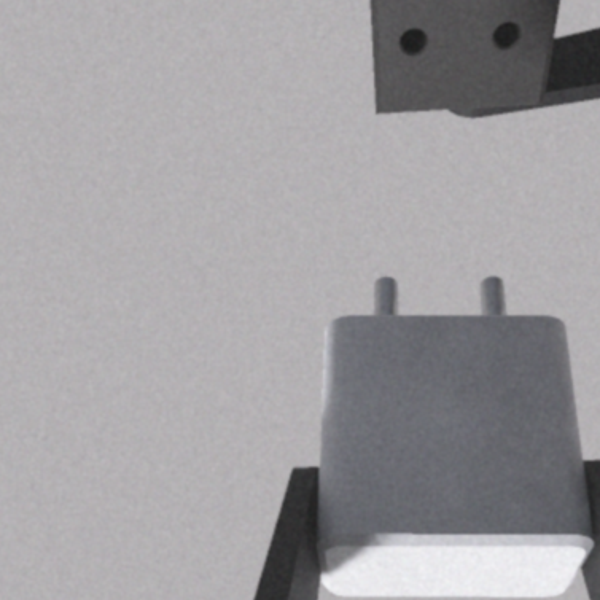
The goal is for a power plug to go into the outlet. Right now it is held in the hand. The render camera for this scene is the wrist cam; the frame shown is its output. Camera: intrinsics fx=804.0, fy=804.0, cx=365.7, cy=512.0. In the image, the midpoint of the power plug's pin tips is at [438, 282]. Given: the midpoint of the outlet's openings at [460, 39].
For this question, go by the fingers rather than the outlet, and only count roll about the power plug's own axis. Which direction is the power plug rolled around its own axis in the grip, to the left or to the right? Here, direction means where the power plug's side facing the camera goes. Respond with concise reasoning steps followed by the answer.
Across its tip, its midline runs from [374, 283] to [503, 282]
Square in the fingers, that would run from [374, 285] to [503, 280]
So it's rolled about 3° to the right
=> right
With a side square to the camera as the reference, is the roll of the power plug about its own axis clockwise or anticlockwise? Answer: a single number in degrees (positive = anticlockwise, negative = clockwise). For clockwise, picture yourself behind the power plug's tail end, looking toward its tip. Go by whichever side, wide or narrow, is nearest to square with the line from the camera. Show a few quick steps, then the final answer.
Across its tip, its midline runs from [374, 283] to [503, 282]
Square to the camera, that would run from [374, 287] to [503, 278]
So it's rolled about 5° clockwise
=> -5
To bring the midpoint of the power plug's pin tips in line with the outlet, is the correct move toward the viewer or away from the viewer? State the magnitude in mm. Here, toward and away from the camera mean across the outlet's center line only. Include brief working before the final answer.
Tip at [438, 282], outlet at [460, 39]
Gap along the axis ≈ 58.3 mm
Pushed straight in, it lands at [422, 64]
Its miss has a component of 18.5 px away from the viewer
Scale that way ≈ 4.47 px/mm
Offset = 18.5 / 4.47 = 4.1 mm
=> toward, 4.1 mm
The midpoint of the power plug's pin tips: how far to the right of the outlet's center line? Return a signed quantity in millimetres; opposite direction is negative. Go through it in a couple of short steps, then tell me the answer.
Tip at [438, 282], outlet at [460, 39]
Gap along the axis ≈ 58.3 mm
Pushed straight in, it lands at [422, 64]
Its miss has a component of 39.9 px to the left
Scale that way ≈ 4.89 px/mm
Offset = 39.9 / 4.89 = 8.2 mm
=> -8.2
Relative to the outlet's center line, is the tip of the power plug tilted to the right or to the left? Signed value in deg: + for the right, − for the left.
+1
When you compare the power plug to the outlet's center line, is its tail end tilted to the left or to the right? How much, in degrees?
left, 1 degree
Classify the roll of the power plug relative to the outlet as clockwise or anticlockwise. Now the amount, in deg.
clockwise, 2 degrees
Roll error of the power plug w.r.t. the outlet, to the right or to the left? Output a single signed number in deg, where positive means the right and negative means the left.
+2
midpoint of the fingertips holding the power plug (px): [446, 488]
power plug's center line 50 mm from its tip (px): [449, 534]
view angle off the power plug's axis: 48 degrees
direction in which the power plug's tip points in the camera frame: [0.01, -0.89, 0.45]
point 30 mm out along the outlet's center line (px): [471, 144]
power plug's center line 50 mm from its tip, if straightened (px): [457, 538]
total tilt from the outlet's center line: 2 degrees
